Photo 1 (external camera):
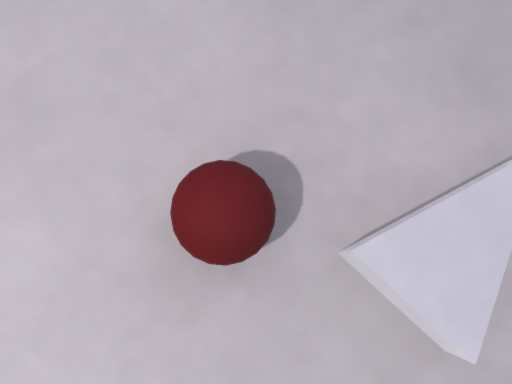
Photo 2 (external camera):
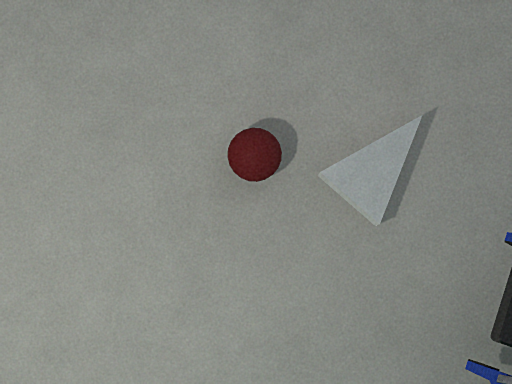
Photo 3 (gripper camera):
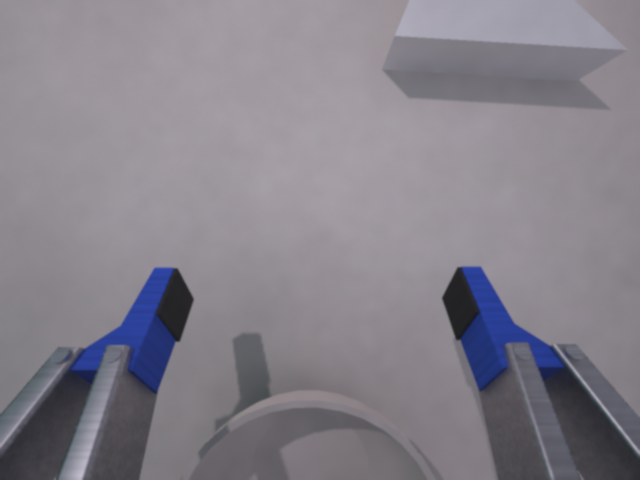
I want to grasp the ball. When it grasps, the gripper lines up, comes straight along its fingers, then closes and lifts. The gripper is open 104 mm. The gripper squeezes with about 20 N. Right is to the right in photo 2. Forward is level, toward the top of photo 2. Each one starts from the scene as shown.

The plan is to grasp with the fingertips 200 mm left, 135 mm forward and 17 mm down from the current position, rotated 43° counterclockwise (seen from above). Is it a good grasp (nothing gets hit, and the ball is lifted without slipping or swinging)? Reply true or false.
true

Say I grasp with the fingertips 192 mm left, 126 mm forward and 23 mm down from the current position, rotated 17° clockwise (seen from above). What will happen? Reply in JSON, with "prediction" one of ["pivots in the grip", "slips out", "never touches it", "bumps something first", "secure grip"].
{"prediction": "secure grip"}

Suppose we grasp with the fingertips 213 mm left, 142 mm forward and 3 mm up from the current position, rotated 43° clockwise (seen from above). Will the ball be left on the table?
Yes.

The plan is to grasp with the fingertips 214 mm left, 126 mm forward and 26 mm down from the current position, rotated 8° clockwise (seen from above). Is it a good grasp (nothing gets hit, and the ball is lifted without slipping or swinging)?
Yes.

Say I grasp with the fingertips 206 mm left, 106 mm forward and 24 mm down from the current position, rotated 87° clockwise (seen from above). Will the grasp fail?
Yes

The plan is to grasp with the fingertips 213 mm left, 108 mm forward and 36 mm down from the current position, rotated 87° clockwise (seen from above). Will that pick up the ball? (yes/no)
no

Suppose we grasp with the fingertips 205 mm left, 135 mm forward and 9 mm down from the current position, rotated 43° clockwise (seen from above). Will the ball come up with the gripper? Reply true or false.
true

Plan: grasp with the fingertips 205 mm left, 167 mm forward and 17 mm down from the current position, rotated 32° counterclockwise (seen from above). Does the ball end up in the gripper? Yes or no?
No

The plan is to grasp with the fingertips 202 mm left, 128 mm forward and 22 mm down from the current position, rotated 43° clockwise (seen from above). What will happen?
It's held firmly, and lifts cleanly.

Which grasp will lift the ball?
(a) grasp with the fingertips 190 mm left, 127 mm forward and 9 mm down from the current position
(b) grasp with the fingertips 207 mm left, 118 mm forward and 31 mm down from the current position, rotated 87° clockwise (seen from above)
(b)
